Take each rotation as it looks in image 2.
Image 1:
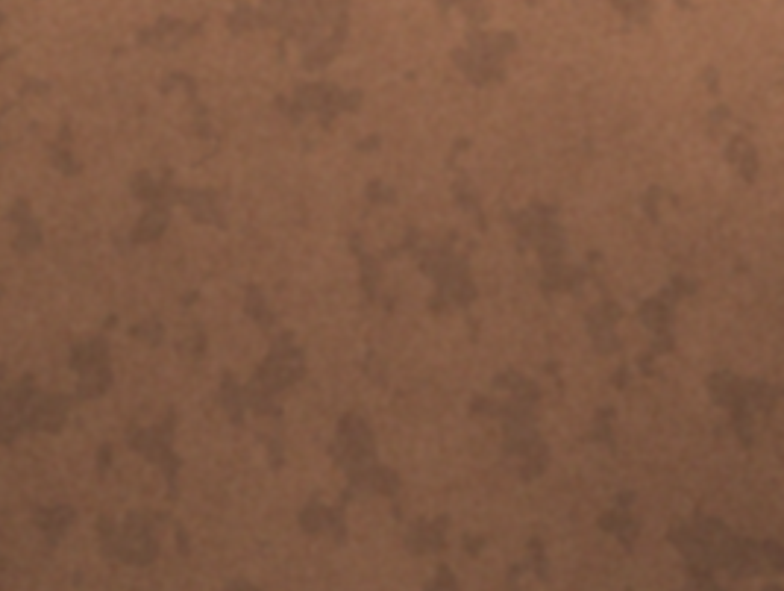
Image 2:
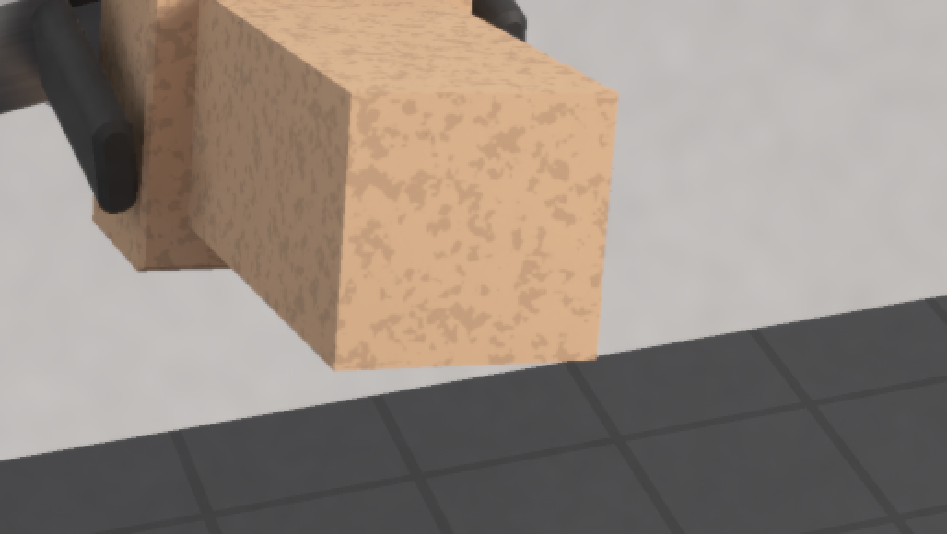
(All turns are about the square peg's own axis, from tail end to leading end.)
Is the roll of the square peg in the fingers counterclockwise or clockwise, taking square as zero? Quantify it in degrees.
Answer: 15° clockwise

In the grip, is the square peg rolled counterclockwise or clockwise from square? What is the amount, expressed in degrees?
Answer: 15° clockwise
